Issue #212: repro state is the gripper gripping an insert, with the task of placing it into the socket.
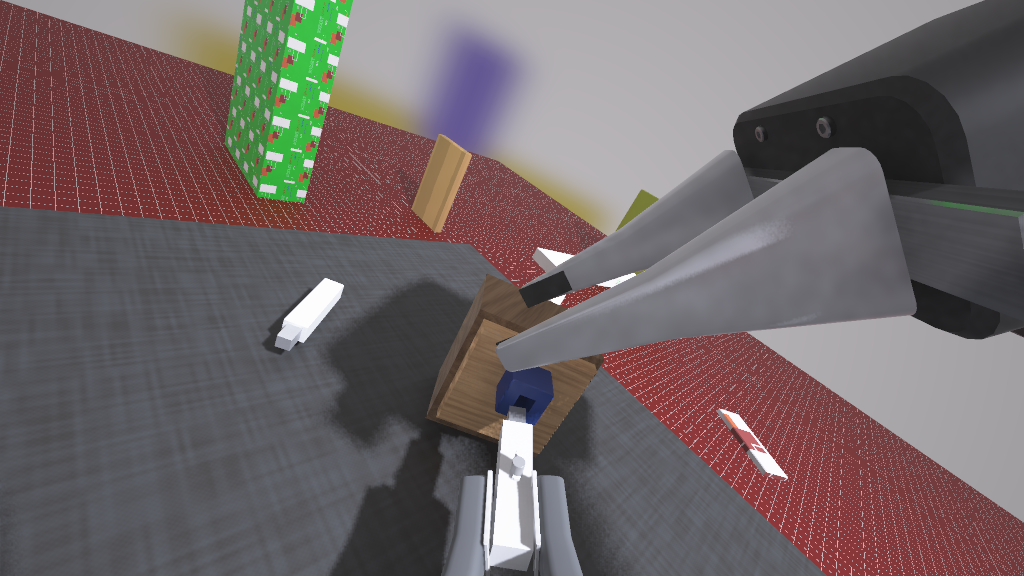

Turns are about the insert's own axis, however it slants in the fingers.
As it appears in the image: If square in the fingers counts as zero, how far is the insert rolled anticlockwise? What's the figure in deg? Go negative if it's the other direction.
-11
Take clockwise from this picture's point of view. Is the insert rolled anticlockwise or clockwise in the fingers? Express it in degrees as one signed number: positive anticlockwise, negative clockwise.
-11
